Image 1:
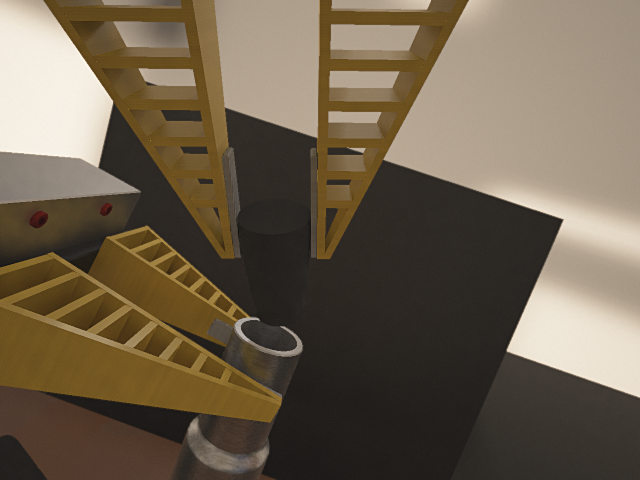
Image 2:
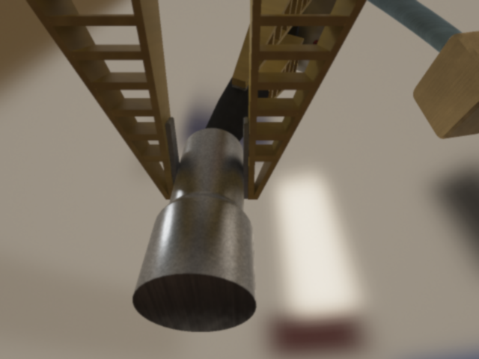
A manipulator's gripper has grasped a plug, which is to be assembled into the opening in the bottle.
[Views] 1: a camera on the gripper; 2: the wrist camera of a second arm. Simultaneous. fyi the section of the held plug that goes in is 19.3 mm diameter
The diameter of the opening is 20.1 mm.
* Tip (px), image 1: (279, 309)
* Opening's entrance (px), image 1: (269, 334)
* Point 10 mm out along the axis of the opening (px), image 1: (279, 308)
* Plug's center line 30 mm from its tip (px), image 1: (275, 231)
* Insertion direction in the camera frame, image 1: [-0.36, 0.92, 0.15]
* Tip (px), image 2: (219, 140)
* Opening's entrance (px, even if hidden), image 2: (213, 153)
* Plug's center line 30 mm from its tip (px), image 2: (245, 95)
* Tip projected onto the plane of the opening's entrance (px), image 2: (217, 153)
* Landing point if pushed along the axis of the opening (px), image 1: (269, 337)
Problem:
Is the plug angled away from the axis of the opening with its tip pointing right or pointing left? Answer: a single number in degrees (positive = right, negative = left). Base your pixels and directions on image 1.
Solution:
18
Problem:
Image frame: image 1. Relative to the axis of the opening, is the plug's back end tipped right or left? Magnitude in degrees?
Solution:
Left, 18°
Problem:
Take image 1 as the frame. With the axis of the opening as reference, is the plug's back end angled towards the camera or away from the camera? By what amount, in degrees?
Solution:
Towards, 26°
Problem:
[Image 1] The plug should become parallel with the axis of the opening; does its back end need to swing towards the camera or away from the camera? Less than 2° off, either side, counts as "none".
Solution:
Away
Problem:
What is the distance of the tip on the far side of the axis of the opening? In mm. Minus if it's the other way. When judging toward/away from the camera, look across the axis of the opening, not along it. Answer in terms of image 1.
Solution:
-2
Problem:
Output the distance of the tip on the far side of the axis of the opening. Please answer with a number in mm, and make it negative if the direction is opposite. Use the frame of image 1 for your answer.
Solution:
-2
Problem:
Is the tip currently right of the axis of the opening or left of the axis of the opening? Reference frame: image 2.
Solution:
Right
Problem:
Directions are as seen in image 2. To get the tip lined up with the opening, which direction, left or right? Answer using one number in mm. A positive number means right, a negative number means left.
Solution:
-2
